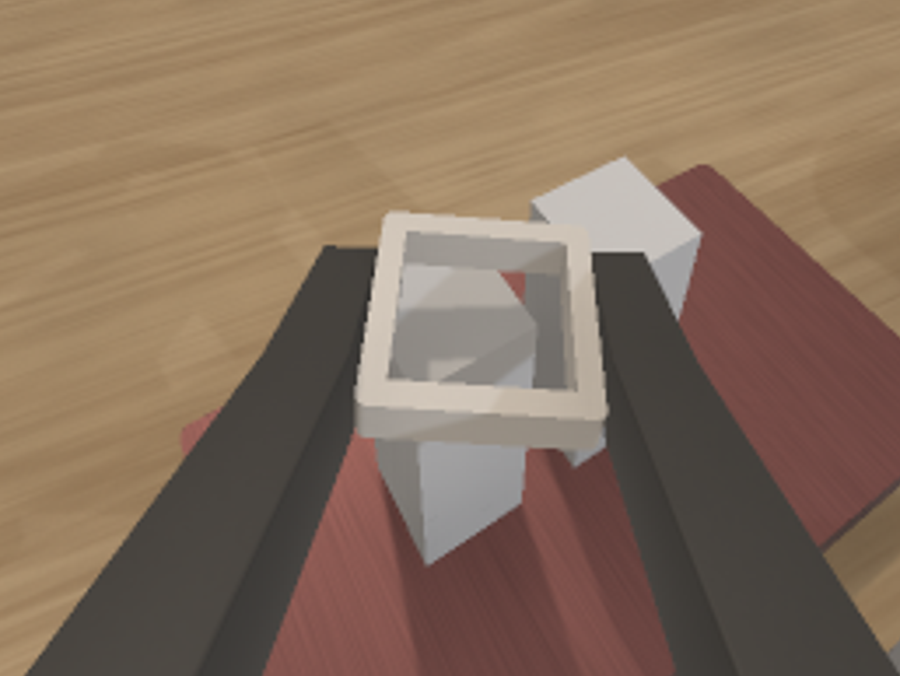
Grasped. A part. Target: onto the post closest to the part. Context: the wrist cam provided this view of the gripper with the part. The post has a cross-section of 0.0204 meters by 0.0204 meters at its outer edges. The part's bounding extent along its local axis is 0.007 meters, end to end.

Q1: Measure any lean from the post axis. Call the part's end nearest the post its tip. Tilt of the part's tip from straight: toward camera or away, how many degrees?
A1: Toward, 3°
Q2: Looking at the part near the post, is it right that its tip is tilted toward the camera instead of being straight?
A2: Yes
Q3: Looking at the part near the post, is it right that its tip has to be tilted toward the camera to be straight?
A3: No
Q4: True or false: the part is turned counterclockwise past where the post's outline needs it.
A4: False
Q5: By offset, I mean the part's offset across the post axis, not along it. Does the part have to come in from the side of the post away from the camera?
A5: No
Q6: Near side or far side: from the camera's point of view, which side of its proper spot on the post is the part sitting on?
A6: Near side
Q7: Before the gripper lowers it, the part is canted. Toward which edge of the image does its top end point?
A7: Right
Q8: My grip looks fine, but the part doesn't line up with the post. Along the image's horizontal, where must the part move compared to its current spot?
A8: To the left of it.
